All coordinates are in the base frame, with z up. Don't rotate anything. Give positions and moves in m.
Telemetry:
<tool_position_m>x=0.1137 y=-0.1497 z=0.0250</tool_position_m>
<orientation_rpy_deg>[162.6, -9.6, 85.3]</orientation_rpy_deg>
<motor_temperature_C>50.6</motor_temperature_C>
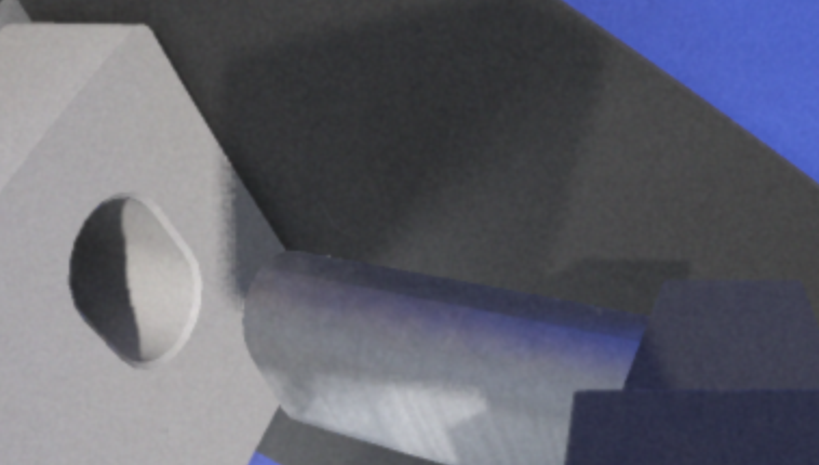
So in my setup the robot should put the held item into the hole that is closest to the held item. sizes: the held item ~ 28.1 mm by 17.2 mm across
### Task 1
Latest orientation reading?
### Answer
[162.6, -9.6, 85.3]
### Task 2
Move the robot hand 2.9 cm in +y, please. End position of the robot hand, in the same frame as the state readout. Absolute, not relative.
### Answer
x=0.1137 y=-0.1207 z=0.0250
